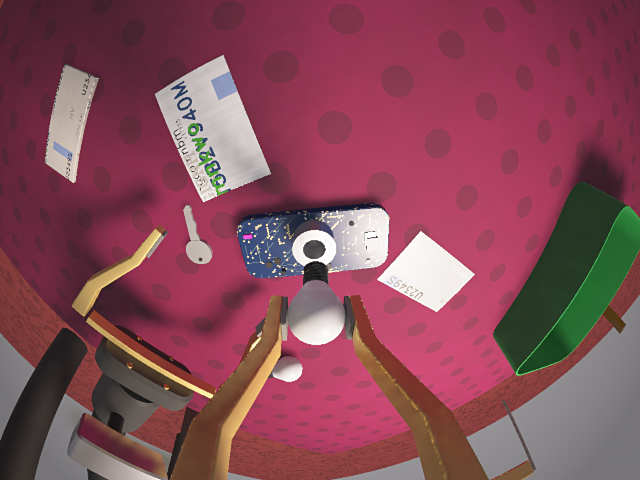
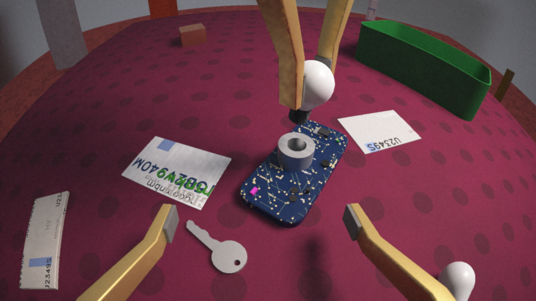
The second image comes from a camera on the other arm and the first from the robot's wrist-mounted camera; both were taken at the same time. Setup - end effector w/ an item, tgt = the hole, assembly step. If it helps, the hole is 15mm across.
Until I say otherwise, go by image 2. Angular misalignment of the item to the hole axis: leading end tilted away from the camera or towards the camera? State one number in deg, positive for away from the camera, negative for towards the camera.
8

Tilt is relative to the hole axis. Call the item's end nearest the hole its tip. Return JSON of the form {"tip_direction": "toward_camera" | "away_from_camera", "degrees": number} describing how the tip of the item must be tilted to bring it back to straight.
{"tip_direction": "toward_camera", "degrees": 8}

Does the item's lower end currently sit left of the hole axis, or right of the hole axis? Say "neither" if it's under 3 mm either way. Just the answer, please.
neither

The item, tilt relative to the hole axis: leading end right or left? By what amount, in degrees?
10° left

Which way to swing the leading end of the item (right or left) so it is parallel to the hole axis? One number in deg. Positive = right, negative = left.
10

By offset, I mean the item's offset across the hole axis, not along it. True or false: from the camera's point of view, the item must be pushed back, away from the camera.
False

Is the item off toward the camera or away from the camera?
away from the camera
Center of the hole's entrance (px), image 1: (314, 249)
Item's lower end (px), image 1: (315, 268)
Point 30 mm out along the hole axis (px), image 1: (316, 278)
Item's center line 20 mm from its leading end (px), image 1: (316, 297)
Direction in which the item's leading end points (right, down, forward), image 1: [-0.02, -0.65, 0.76]
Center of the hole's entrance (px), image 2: (296, 144)
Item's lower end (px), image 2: (297, 117)
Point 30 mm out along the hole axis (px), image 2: (301, 112)
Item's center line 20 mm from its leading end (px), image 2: (306, 96)
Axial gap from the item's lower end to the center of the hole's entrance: 24.0 mm
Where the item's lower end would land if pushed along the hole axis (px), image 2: (294, 143)
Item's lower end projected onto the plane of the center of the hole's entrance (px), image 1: (314, 246)

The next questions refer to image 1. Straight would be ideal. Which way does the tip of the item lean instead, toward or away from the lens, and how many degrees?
Toward the lens, 13°

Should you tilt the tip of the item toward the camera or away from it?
away
